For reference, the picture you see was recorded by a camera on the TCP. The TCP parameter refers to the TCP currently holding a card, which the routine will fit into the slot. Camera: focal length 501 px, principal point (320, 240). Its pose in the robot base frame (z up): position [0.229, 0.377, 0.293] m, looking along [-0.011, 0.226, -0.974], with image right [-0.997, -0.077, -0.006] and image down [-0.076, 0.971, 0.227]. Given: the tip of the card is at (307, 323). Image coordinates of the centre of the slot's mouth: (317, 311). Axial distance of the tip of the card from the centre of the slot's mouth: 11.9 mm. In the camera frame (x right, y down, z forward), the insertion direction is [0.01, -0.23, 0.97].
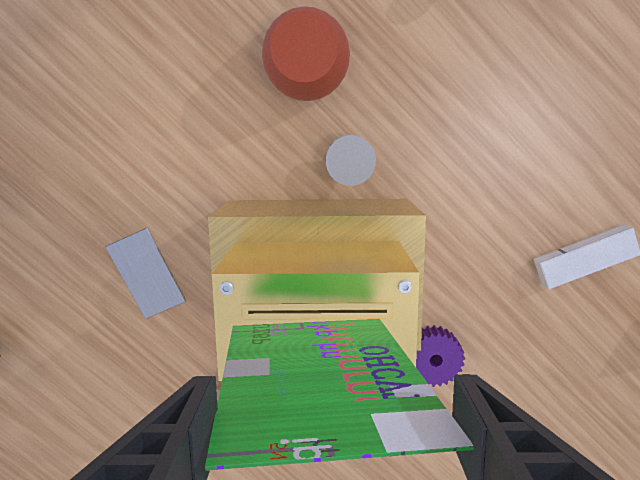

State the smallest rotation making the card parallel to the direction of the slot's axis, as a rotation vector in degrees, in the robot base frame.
[-5, 6, 0]
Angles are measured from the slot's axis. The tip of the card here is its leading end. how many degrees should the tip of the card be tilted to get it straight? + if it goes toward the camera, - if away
+5°
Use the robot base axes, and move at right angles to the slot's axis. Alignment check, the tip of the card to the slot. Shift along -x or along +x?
-x
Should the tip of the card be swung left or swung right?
It should be swung right.
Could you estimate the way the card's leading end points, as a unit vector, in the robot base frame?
[0.11, 0.09, -0.99]
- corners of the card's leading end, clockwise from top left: (236, 325), (375, 318), (375, 320), (236, 327)
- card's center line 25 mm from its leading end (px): (313, 347)
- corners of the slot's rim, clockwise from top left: (250, 310), (384, 309), (384, 312), (250, 313)
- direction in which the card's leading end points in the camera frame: [-0.11, -0.15, 0.98]
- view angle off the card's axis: 19 deg
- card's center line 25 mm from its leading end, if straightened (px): (304, 353)
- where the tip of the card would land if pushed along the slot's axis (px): (308, 311)
